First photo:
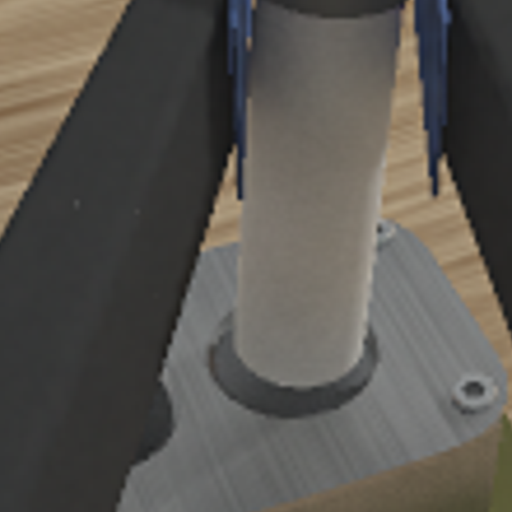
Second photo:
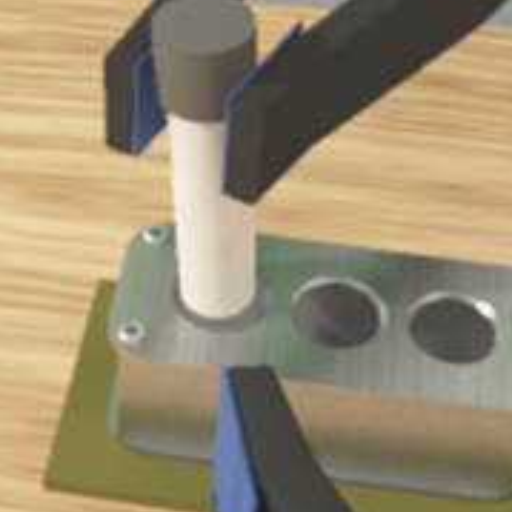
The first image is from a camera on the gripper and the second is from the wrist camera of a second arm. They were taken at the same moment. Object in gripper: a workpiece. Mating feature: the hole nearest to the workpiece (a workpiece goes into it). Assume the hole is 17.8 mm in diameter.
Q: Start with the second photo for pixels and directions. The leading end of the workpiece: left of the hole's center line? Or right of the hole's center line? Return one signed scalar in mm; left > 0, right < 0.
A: 0.7
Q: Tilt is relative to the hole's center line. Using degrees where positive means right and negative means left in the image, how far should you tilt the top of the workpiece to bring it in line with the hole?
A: 5.1°
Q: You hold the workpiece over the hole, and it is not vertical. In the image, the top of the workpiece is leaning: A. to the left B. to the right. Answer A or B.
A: A
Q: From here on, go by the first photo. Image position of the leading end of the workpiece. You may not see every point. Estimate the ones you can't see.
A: (298, 346)
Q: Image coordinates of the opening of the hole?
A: (292, 352)
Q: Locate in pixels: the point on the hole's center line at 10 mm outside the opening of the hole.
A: (292, 295)
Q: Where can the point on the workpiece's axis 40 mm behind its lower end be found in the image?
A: (322, 69)
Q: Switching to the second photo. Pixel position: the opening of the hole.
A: (221, 295)
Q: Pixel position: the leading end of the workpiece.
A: (218, 293)
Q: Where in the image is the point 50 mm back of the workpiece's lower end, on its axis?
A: (208, 100)
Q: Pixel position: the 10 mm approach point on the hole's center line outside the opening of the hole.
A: (224, 261)
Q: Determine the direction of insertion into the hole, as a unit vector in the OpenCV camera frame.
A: [0.04, 0.72, 0.69]
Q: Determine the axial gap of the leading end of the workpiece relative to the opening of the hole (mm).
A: 0.8 mm
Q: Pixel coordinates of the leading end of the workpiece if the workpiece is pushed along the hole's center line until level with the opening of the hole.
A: (218, 295)
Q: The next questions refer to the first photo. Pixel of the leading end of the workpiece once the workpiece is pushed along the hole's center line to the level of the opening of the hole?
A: (298, 350)
